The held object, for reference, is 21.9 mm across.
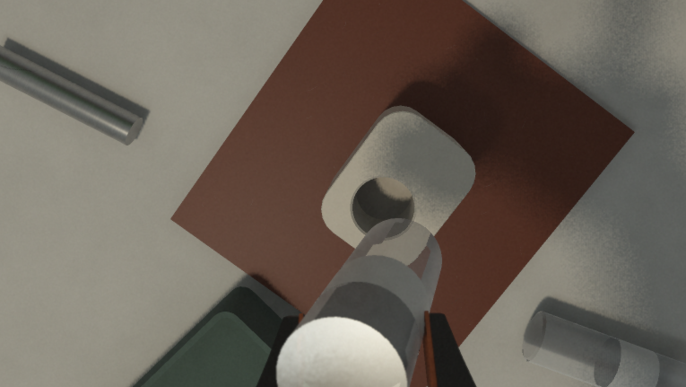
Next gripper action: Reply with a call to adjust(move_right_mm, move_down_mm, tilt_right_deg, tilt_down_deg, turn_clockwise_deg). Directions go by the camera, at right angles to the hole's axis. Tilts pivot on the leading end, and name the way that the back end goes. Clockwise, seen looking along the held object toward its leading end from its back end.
adjust(-5.0, 2.4, 9, -1, 0)
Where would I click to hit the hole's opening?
(383, 208)
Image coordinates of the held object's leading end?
(400, 257)
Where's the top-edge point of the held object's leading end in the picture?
(400, 221)
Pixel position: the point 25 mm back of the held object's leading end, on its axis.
(384, 290)
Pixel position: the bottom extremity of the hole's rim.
(383, 238)
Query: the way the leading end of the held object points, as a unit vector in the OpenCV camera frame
[0.20, -0.17, 0.96]
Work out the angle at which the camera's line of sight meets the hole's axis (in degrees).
12.4
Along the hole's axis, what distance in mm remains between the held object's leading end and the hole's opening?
Unclear from nearly end-on: probably 68 to 93 mm. A side view would help.
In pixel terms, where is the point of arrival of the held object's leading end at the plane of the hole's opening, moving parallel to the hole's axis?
(396, 202)
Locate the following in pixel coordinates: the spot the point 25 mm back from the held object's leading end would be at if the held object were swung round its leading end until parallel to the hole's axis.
(402, 290)
